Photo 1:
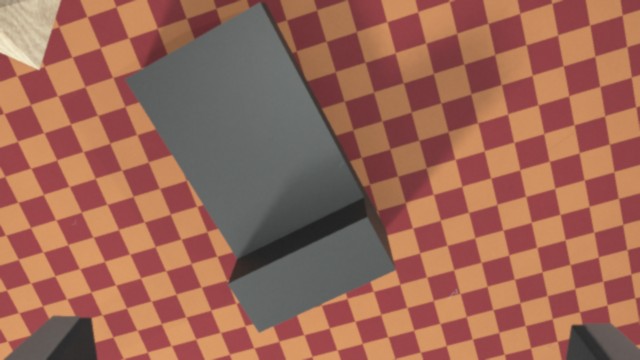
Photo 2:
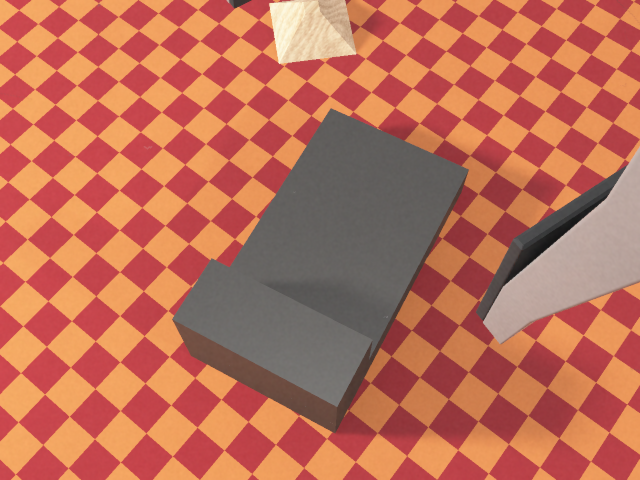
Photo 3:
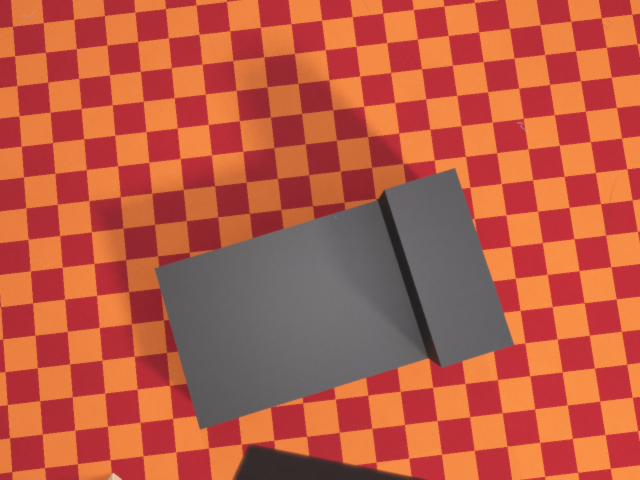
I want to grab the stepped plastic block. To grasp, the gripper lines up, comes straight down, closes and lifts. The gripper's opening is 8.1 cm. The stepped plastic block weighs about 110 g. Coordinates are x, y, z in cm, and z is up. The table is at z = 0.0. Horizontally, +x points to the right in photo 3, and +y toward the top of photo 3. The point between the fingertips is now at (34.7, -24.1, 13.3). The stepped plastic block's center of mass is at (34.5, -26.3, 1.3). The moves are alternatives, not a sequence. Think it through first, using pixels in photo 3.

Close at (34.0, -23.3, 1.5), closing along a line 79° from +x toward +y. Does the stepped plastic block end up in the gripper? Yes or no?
Open fingertips: (310, 325) and (354, 99)
Their height above the table: 1.5 cm
Way in: a finger hits the stepped plastic block at (341, 337).
Answer: No

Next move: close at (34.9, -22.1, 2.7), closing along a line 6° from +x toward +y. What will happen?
Open fingertips: (237, 181) and (481, 155)
Their height above the table: 2.7 cm
Way in: clear.
The fingers overlap it by 1.1 cm from their tips.
They only catch its edge, so the first finger pushes it aside.
Answer: A finger catches its edge, and pushes it aside.

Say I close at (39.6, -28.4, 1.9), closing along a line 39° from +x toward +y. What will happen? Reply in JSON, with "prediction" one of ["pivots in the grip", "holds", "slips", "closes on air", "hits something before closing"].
Open fingertips: (406, 440) and (592, 284)
Their height above the table: 1.9 cm
Way in: clear.
The fingers overlap it by 1.9 cm from their tips.
They meet a corner or a slope.
That's too steep for friction to hold.
Answer: {"prediction": "slips"}

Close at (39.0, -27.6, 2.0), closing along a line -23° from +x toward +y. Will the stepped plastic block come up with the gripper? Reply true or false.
Open fingertips: (370, 287) and (597, 384)
Their height above the table: 2.0 cm
Way in: clear.
The fingers overlap it by 1.8 cm from their tips.
Width at the pads: 3.4 cm
Once gripped, the pads press on it about 5° from head-on.
Weight: about 110 g
Center of mass: (345, 295), 3.4 cm horizontally from the middle of where it's gripped
The pads can hold that.
Answer: true

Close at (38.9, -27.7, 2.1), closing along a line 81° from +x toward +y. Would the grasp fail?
Open fingertips: (463, 463) and (497, 218)
Their height above the table: 2.1 cm
Way in: clear.
The fingers overlap it by 1.7 cm from their tips.
They meet a corner or a slope.
That's too steep for friction to hold.
Answer: Yes.
